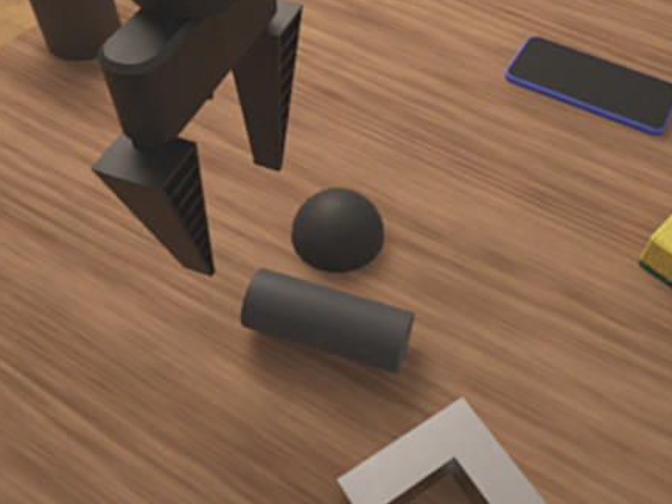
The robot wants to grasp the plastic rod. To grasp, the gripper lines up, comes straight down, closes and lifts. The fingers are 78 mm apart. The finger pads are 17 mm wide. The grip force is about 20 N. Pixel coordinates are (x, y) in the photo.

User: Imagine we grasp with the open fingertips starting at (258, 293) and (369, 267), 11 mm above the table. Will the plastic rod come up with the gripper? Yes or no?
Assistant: No
